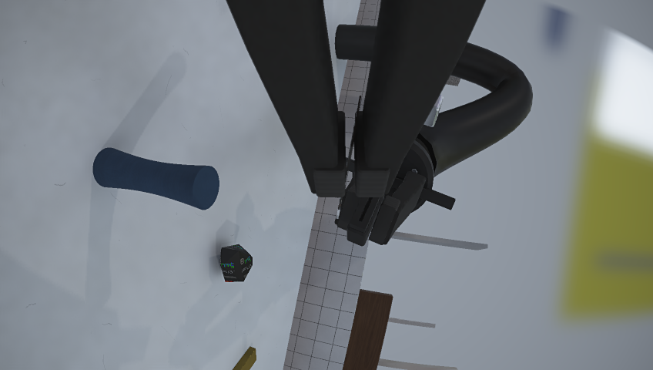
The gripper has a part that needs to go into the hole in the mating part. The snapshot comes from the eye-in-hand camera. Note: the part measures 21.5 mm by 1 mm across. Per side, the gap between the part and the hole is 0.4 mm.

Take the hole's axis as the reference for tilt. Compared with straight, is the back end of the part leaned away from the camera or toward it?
Toward the camera

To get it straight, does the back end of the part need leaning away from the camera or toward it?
Away from the camera

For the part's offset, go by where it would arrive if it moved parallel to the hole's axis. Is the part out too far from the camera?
No

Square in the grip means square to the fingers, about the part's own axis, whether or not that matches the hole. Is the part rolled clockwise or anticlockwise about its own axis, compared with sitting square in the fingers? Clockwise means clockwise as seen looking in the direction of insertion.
Clockwise

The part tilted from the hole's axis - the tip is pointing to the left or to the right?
Left

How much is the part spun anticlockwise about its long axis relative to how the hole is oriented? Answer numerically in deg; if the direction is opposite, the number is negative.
15

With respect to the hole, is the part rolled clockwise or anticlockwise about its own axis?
Anticlockwise
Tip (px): (341, 197)
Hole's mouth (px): (368, 203)
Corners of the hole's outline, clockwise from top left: (373, 186), (376, 188), (361, 221), (358, 220)
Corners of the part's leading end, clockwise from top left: (343, 177), (345, 177), (338, 218), (336, 218)
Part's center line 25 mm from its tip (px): (346, 168)
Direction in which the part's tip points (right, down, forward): [-0.05, 0.48, 0.87]
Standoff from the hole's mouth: 22 mm
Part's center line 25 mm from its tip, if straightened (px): (340, 166)
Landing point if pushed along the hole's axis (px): (341, 217)
